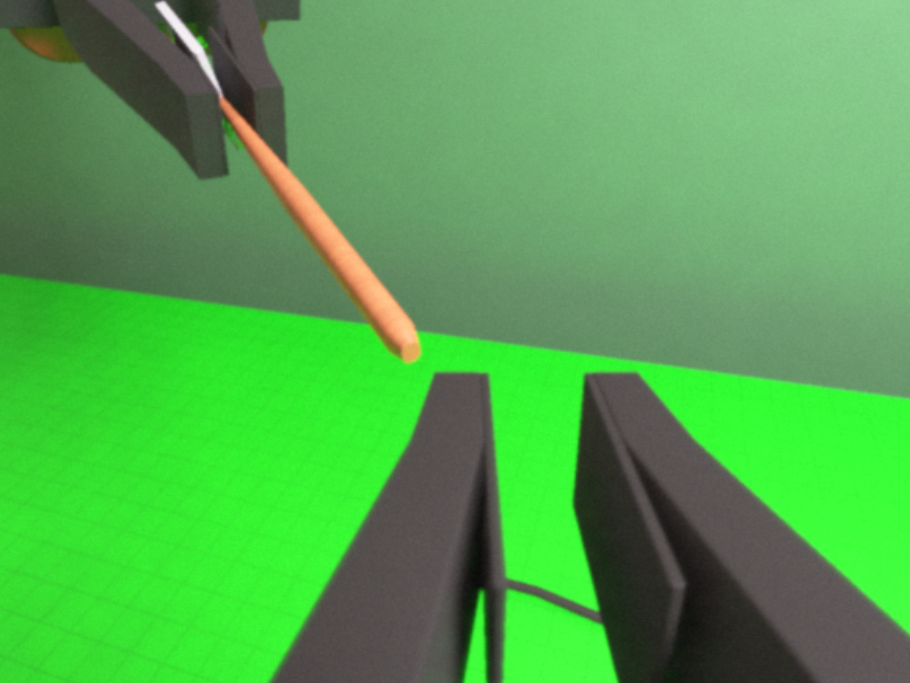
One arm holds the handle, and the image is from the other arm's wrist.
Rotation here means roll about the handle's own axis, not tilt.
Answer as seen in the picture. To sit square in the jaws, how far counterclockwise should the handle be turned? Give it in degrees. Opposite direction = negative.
-16
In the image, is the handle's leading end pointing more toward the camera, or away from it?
toward
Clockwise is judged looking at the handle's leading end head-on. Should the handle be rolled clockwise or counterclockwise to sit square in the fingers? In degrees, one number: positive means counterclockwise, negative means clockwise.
-16
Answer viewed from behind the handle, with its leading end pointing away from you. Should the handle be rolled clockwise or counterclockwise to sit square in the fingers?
counterclockwise
